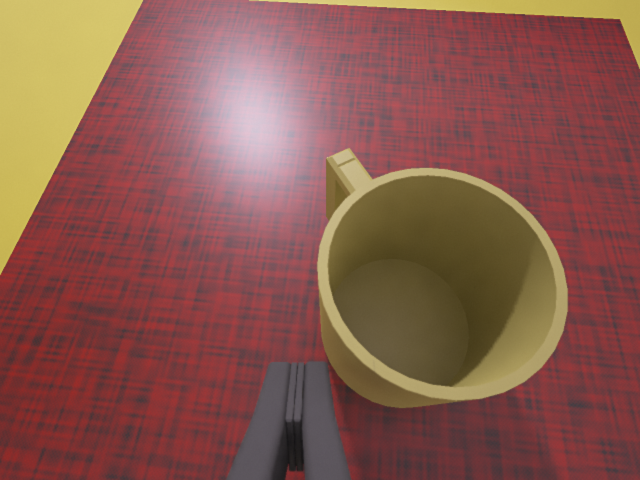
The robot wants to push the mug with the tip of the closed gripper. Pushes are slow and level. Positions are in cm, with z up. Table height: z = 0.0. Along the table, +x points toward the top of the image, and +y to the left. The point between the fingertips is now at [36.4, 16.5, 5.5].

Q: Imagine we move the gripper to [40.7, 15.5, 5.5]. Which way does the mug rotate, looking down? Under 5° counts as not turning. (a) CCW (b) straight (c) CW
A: c

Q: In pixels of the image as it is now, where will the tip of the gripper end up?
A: [324, 278]

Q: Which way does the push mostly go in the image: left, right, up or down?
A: up
